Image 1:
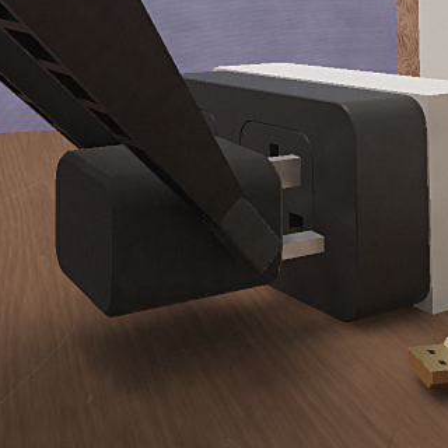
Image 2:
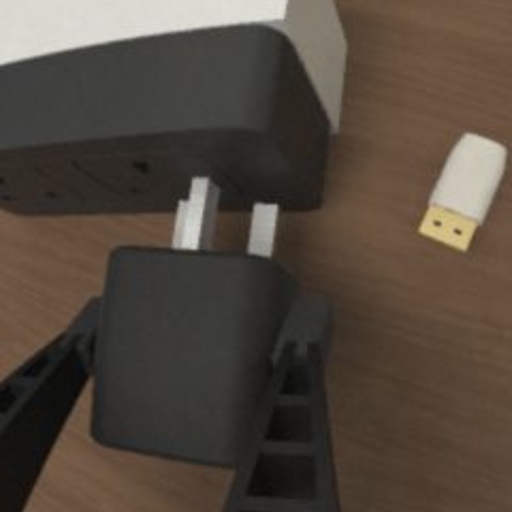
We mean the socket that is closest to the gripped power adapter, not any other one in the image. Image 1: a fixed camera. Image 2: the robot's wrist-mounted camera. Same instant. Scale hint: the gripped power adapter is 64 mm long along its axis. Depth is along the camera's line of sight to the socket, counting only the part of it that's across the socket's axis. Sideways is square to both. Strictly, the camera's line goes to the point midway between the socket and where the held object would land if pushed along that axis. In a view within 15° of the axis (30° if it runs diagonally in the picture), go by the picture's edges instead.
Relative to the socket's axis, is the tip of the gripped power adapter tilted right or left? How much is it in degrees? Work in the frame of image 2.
right, 1.7 deg
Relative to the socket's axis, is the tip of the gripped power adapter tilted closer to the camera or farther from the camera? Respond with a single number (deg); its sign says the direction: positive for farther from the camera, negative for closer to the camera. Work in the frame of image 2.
-1.2
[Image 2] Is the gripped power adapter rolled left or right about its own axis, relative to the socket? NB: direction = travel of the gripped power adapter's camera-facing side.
right
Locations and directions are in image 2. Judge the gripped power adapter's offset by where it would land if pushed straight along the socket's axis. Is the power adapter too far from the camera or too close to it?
Too close to the camera, by 8.8 mm.
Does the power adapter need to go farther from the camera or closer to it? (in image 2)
Farther from the camera, by 8.8 mm.
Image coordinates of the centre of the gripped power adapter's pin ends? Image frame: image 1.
(297, 196)
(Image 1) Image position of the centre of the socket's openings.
(274, 183)
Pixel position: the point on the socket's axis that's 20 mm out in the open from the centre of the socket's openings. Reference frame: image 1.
(218, 192)
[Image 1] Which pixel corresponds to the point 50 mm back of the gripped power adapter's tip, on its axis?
(134, 221)
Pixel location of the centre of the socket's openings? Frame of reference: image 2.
(159, 178)
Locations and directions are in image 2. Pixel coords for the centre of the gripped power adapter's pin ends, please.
(217, 191)
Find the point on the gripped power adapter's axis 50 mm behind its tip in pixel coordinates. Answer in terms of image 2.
(192, 392)
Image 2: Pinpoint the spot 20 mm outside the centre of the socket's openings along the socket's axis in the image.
(148, 252)
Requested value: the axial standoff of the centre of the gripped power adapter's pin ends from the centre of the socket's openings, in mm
4.2 mm
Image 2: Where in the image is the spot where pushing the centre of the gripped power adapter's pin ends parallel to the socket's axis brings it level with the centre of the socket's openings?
(219, 176)
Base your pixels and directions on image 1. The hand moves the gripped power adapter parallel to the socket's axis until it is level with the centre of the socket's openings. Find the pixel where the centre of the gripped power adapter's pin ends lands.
(309, 194)
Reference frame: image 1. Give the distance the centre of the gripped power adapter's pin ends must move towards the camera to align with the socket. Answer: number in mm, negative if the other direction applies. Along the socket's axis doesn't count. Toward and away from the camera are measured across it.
-17.5
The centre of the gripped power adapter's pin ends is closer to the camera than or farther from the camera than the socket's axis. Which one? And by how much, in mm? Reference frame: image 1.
closer, 17.5 mm
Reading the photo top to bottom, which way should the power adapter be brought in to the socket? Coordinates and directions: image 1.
Toward the top
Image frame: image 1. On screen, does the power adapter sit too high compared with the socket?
No
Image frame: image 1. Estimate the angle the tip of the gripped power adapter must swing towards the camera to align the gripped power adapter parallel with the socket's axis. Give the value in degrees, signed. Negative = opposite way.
-2.1
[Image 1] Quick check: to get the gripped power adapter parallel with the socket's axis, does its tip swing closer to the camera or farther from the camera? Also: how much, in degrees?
farther, 2.1 deg
